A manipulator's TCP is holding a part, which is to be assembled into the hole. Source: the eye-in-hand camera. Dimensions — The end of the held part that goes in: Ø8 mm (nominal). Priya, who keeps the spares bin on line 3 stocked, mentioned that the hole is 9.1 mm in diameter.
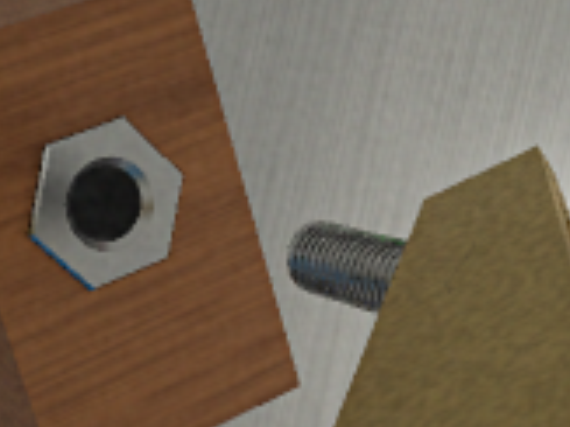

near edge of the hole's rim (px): (75, 196)
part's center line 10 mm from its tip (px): (365, 270)
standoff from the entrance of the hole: 3.09 cm
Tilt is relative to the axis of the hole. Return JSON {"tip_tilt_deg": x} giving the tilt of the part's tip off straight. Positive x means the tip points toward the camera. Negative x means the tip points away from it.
{"tip_tilt_deg": -3.2}
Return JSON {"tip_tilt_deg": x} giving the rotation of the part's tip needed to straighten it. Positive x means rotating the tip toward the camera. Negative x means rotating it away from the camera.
{"tip_tilt_deg": 3.2}
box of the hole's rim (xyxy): [74, 165, 145, 243]
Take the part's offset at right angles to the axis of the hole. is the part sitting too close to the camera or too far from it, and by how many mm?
too far from the camera, 9.3 mm
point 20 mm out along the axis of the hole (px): (193, 223)
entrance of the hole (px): (110, 204)
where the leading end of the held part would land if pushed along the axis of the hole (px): (178, 224)
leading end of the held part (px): (317, 256)
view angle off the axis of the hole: 26.5°
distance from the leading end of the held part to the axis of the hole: 0.93 cm
